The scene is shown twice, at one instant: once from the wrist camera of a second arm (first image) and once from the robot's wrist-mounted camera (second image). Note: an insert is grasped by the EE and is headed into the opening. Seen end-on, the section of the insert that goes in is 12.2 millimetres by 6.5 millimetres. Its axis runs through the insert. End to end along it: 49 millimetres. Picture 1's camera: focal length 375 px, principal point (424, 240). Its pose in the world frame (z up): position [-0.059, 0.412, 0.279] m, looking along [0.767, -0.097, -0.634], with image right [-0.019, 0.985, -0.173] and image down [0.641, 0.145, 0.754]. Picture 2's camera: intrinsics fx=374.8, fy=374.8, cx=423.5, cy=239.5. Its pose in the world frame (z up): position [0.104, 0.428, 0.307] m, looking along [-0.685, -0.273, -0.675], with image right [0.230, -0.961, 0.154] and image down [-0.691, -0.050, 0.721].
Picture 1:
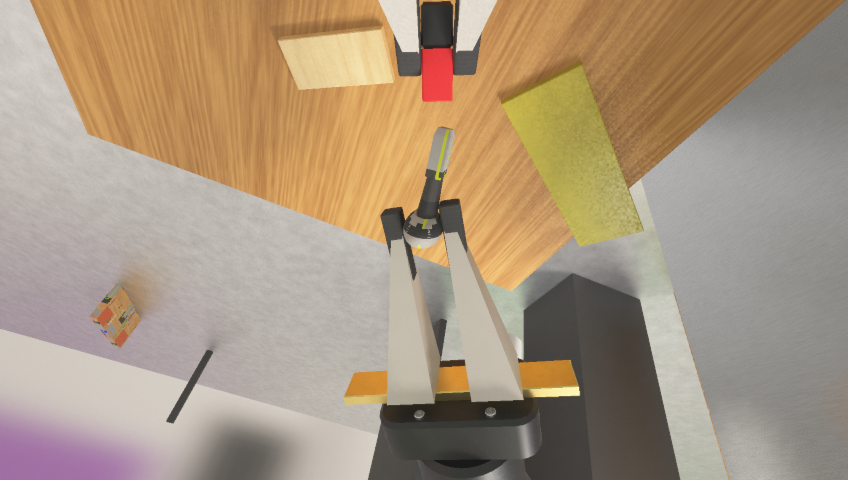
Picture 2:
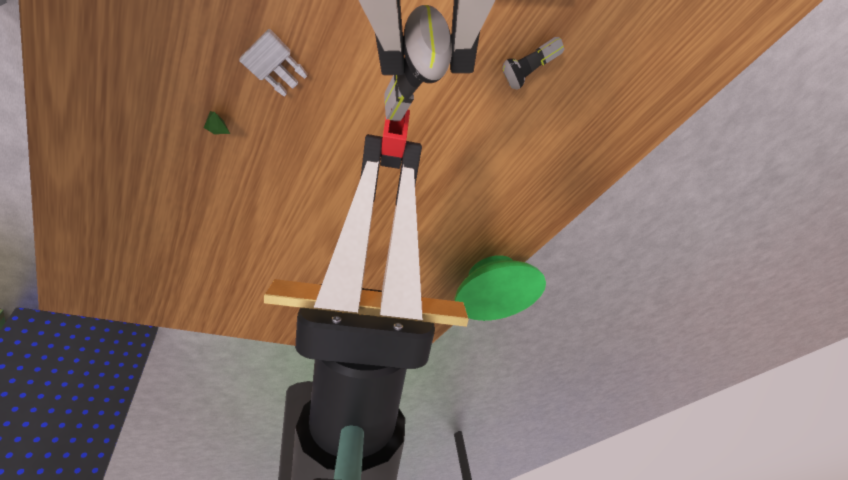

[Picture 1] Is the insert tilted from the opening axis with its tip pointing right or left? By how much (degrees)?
13° right
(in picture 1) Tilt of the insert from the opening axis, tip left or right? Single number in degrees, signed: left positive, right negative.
-13
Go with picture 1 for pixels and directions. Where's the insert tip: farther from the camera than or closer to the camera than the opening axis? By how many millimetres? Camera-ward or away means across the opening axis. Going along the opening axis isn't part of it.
0.9 mm closer
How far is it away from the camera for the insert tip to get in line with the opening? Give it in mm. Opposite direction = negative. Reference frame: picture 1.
0.9
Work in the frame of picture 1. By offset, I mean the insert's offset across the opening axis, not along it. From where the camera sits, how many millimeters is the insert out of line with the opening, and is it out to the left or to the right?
3.6 mm, to the right
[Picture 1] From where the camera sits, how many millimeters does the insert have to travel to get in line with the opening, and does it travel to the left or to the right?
3.6 mm, to the left
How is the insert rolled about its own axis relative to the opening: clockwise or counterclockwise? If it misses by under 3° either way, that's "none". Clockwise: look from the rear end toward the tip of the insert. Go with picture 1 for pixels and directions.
counterclockwise
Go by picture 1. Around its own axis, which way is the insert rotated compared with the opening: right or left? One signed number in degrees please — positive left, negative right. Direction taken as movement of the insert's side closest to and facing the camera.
12
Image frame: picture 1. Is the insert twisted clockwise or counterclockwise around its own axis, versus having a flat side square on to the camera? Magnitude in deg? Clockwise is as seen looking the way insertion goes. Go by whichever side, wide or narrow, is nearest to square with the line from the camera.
9° counterclockwise
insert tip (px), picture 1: (446, 128)
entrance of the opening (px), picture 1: (437, 101)
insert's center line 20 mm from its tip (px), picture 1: (435, 177)
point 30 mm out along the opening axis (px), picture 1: (437, 178)
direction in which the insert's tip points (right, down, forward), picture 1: [0.21, -0.91, -0.35]
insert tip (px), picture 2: (390, 110)
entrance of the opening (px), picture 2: (396, 122)
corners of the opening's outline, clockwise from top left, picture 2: (391, 109), (405, 112), (402, 135), (387, 132)
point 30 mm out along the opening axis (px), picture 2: (403, 79)
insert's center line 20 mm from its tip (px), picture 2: (405, 83)
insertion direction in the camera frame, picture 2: [-0.16, 0.27, 0.95]
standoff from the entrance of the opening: 9.9 mm
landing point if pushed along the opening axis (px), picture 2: (389, 122)
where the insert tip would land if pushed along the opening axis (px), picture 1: (446, 101)
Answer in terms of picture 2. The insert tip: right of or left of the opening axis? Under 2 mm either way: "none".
left
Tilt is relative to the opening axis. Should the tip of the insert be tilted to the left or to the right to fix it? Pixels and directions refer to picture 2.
The tip should be tilted to the right.
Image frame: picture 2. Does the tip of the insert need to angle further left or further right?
Further right
